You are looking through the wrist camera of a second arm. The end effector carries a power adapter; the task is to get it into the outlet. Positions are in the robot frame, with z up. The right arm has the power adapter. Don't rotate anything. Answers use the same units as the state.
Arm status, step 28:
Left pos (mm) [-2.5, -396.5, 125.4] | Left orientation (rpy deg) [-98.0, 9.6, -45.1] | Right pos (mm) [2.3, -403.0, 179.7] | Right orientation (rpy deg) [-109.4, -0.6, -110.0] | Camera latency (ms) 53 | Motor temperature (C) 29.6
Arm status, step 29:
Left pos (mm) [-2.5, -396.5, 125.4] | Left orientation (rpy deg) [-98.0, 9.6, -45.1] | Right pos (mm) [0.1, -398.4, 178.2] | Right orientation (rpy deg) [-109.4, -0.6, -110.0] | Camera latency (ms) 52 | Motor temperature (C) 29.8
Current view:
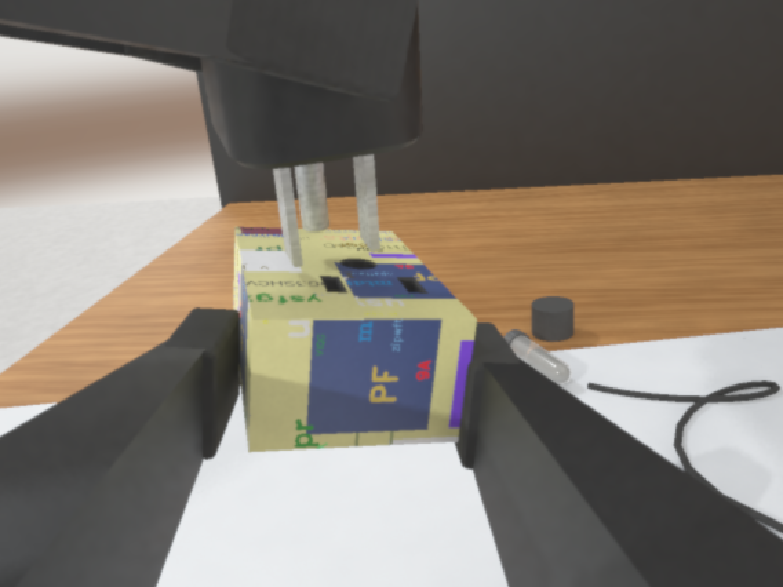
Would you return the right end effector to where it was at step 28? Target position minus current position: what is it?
[2.2, -4.6, 1.5]
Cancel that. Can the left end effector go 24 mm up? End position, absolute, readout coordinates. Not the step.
[-2.5, -396.5, 149.4]
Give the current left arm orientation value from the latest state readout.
[-98.0, 9.6, -45.1]
